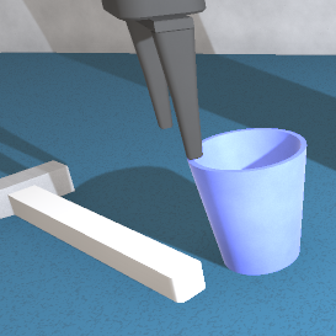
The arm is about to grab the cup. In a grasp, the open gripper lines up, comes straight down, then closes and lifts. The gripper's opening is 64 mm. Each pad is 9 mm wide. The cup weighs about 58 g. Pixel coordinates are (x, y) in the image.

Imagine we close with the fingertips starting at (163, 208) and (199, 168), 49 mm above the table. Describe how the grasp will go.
The fingers miss it, and close on air.
